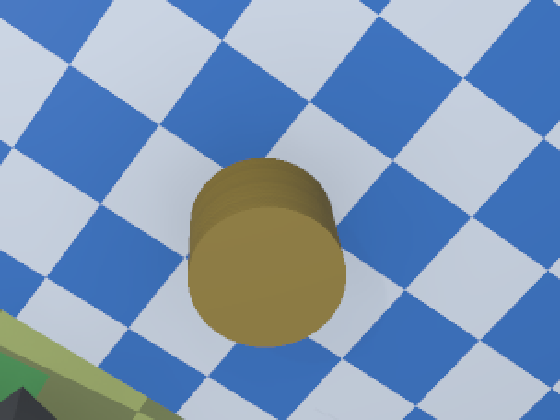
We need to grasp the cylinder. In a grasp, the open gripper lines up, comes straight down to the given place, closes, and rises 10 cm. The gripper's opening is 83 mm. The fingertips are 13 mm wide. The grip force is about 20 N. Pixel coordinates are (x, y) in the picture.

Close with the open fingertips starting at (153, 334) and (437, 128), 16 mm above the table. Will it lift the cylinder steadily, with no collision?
Yes
